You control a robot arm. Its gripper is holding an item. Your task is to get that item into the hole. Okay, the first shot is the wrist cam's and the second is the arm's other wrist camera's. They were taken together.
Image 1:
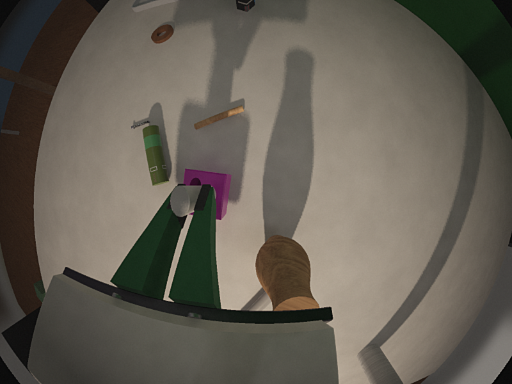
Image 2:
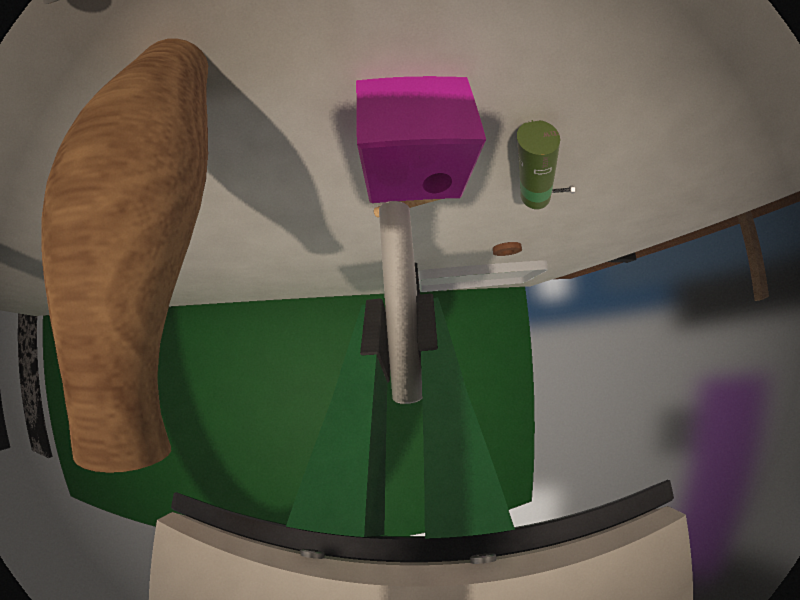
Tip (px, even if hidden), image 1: (209, 194)
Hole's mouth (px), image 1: (195, 186)
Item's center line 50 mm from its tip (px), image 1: (189, 199)
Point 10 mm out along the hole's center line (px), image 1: (191, 187)
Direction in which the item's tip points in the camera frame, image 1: [-0.01, -0.03, 1.00]
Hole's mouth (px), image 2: (437, 183)
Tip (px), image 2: (394, 208)
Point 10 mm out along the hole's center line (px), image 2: (440, 207)
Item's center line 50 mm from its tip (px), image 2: (405, 356)
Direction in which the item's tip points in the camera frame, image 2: [-0.08, -0.99, 0.08]
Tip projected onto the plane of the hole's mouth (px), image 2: (391, 181)
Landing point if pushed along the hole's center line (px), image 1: (212, 193)
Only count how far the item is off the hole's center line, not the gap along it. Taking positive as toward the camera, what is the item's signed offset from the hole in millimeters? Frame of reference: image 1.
+14 mm
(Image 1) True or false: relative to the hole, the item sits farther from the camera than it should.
False
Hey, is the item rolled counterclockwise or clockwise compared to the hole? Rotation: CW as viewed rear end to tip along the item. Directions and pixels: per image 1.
Counterclockwise
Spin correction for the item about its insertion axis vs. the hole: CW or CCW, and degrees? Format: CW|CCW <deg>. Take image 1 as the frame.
CW 7
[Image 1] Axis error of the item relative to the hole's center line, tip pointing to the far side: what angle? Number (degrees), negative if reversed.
+1
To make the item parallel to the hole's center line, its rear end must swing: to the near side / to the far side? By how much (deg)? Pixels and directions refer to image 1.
Far side, 1°
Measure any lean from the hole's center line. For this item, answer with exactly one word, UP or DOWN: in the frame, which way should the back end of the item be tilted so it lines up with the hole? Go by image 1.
DOWN
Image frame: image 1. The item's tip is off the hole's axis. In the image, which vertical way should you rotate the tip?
Up
